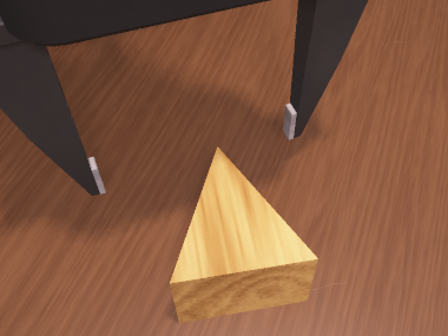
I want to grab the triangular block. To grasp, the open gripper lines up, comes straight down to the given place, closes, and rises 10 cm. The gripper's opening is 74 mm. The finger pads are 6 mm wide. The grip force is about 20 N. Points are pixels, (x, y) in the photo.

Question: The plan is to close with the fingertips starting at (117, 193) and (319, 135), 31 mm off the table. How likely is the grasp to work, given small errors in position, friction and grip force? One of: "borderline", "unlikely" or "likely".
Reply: unlikely
